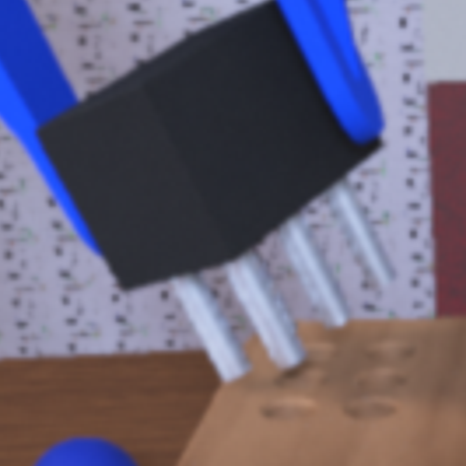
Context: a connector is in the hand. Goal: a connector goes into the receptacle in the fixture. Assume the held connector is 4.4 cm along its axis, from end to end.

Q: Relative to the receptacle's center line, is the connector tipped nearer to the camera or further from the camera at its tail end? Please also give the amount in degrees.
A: 3 degrees further

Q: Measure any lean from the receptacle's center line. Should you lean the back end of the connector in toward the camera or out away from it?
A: toward

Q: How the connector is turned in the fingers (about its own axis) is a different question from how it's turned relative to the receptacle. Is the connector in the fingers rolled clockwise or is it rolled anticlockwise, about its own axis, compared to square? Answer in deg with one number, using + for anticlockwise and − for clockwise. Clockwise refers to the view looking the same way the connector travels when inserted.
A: -31

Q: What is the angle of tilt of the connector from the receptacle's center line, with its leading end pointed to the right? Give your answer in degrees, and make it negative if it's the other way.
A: 23

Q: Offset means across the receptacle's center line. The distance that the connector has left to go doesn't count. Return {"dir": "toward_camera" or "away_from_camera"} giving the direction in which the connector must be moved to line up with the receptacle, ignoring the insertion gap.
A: {"dir": "toward_camera"}

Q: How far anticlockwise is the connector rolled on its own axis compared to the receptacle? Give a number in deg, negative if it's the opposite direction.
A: -31

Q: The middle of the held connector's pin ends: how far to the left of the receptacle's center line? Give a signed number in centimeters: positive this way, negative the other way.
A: 0.39

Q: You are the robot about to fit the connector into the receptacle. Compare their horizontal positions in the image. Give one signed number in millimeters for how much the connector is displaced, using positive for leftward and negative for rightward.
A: +3.9 mm

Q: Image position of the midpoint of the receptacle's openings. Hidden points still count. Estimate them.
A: (341, 378)

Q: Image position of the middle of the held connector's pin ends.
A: (311, 326)

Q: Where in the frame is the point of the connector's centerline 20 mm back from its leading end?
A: (249, 208)

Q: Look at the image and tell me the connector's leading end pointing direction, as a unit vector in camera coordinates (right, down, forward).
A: [0.44, 0.82, 0.36]

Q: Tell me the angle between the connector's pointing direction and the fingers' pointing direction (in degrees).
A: 0

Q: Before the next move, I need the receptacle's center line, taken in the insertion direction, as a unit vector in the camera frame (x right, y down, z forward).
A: [0.06, 0.90, 0.43]

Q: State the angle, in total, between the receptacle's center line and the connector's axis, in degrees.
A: 23
